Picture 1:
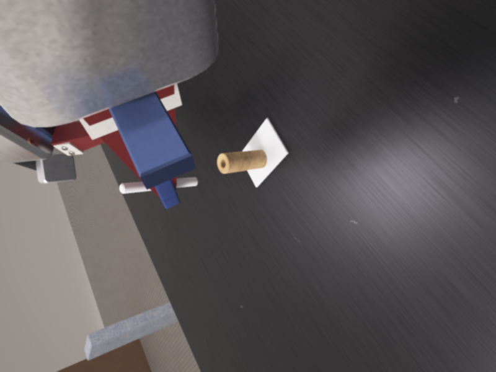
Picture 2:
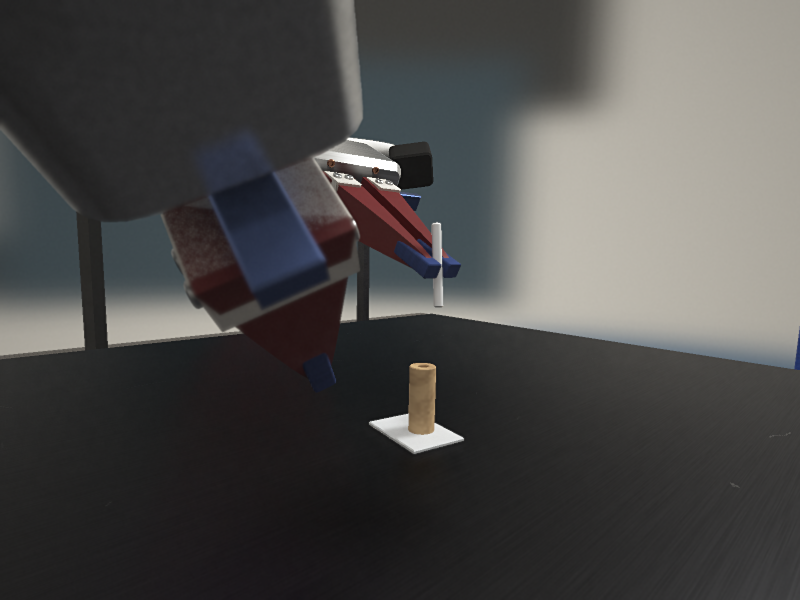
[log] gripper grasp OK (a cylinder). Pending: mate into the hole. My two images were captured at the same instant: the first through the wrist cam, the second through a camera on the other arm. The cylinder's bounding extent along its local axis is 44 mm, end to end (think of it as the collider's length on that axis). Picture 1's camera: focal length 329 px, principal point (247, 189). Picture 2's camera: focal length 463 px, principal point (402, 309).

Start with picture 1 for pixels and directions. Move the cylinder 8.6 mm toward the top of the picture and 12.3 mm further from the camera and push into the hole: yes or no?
No. Swing the cylinder's back end 3° toward the bottom of the picture and 5° further from the camera, pivoting on its tip. Then make that move, and guide it straight in.
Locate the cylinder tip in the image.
(196, 181)
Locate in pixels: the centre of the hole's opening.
(222, 163)
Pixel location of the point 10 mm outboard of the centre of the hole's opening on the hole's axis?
(209, 165)
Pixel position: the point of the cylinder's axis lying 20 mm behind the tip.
(165, 184)
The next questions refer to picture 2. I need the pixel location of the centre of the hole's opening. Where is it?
(422, 365)
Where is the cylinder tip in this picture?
(438, 307)
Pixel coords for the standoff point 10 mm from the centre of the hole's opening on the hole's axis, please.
(423, 346)
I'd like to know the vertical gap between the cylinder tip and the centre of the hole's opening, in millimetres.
28.5 mm
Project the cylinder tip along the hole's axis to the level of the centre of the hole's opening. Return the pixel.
(436, 360)
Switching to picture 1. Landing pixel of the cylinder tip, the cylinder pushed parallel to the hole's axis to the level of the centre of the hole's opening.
(235, 175)
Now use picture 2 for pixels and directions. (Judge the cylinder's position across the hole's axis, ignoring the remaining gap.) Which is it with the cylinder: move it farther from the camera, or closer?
Move it closer to the camera, 13.2 mm.
